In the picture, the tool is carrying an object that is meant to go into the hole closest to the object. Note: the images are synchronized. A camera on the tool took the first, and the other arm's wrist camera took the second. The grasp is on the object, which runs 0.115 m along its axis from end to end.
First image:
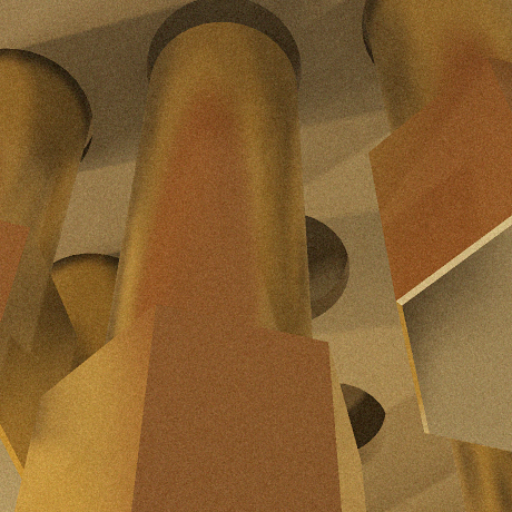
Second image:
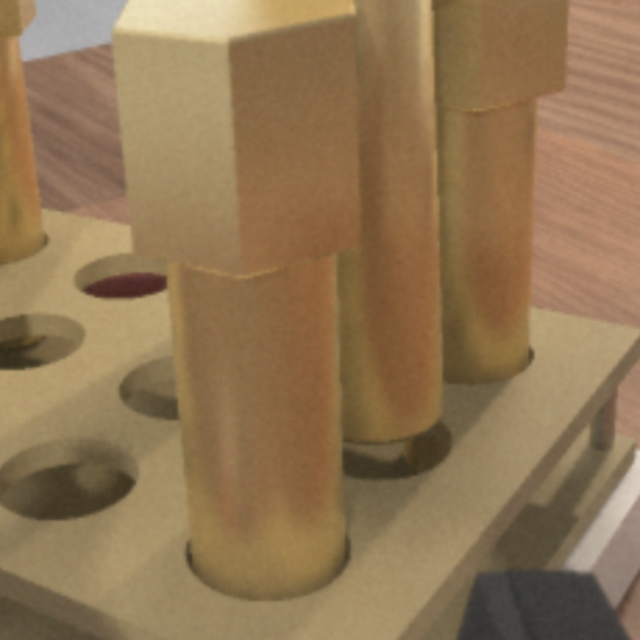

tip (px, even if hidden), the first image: (223, 86)
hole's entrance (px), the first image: (224, 71)
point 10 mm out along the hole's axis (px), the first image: (222, 96)
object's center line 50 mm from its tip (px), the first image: (214, 257)
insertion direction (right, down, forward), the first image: [-0.01, -0.58, 0.82]
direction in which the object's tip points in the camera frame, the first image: [-0.01, -0.61, 0.79]
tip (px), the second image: (373, 416)
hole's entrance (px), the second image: (377, 439)
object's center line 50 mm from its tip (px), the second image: (360, 153)
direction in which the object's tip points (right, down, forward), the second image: [0.12, 0.92, 0.37]
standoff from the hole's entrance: 4.7 mm
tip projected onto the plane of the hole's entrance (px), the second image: (374, 438)
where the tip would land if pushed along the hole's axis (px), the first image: (224, 75)
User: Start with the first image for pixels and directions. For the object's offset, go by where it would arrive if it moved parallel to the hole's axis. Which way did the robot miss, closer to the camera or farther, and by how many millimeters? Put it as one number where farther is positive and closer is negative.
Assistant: +0.6 mm
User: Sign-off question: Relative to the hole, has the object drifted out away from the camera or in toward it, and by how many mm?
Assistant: Out away from the camera, 0.6 mm
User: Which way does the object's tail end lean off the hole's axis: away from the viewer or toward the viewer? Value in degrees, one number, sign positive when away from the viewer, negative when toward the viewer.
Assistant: 2
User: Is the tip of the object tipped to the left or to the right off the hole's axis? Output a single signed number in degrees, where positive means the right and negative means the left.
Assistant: 0
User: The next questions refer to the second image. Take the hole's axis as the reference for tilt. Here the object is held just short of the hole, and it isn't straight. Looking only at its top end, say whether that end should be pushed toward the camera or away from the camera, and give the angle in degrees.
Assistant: Toward the camera, 2°
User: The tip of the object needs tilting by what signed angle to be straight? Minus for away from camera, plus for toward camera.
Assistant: -2°
